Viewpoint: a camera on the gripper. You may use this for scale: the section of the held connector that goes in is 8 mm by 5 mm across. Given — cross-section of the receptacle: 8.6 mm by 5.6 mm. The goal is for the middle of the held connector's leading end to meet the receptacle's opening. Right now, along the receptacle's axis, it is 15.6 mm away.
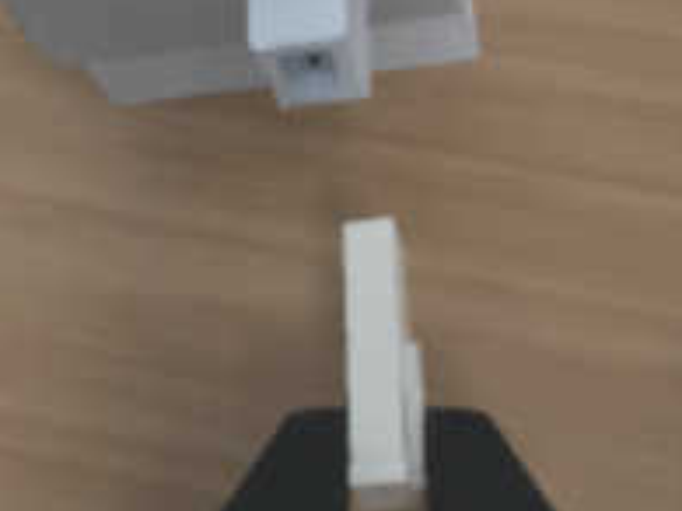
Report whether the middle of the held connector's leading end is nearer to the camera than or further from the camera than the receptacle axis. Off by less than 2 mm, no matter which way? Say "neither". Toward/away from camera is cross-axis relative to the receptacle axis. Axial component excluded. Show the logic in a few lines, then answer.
Tip at (374, 236), receptacle at (312, 74)
Gap along the axis ≈ 15.6 mm
Pushed straight in, it lands at (368, 103)
Its miss has a component of 30.4 px further from the camera
Scale that way ≈ 4.72 px/mm
Offset = 30.4 / 4.72 = 6.4 mm
=> Further
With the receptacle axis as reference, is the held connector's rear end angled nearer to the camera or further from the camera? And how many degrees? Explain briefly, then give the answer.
If it were straight, the held connector would be seen about 67° from end-on
It's seen about 63° from end-on
Its rear end leans 67 - 63 = 4° nearer to the camera, so its tip points further from the camera
=> 4° nearer
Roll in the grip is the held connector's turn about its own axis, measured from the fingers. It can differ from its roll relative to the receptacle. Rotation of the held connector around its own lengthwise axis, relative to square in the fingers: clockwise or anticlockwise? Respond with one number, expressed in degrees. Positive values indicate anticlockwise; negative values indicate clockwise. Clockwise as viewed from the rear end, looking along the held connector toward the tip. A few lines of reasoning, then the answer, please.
Across its tip, its midline runs from (351, 239) to (398, 234)
Square in the fingers, that would run from (350, 237) to (398, 235)
So it's rolled about 9° anticlockwise
=> 9
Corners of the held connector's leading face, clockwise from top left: (343, 221), (392, 216), (404, 251), (357, 256)
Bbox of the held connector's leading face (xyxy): [343, 216, 404, 256]
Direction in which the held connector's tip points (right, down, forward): [-0.04, -0.91, 0.42]
